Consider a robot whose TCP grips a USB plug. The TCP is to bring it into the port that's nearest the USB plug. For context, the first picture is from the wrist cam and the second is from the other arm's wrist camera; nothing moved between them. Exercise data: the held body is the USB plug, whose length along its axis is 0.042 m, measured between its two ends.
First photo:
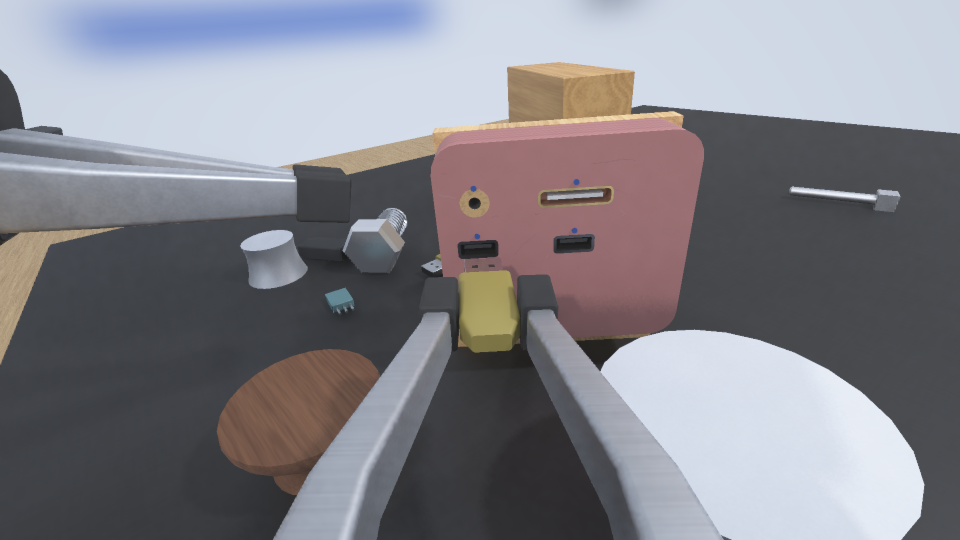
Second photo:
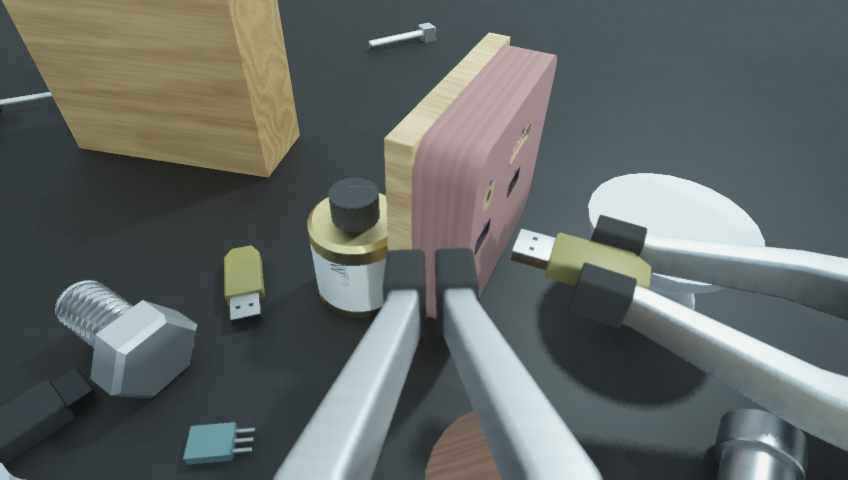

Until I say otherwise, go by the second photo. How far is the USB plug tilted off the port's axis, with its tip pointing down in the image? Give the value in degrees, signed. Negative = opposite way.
+2
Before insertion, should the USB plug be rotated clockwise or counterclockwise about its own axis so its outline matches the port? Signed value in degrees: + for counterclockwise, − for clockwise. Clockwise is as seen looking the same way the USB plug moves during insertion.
+2
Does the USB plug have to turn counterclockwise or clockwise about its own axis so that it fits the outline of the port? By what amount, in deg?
Counterclockwise, 2 deg
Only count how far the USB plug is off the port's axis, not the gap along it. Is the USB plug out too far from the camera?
Yes
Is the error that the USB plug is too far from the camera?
Yes
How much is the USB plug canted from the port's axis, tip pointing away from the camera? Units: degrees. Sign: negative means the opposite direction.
-2
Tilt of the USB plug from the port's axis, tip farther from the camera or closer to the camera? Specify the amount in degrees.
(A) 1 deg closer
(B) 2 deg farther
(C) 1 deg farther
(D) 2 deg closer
D
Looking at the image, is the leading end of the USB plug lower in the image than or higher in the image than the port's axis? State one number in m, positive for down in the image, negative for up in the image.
-0.001
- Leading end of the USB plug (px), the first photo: (482, 264)
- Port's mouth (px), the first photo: (478, 249)
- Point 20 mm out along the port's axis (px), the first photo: (477, 277)
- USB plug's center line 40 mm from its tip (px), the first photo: (491, 338)
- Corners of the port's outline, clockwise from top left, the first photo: (460, 244), (495, 242), (495, 254), (461, 256)
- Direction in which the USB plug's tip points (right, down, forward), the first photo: [-0.05, -0.48, 0.88]
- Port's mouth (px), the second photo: (482, 236)
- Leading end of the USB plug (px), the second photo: (515, 243)
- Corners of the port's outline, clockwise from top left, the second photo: (489, 220), (488, 230), (475, 252), (476, 242)
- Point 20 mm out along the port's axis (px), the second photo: (540, 255)
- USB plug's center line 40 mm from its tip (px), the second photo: (640, 279)
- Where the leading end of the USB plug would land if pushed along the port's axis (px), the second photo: (484, 233)
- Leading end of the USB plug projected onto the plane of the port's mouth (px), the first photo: (482, 249)
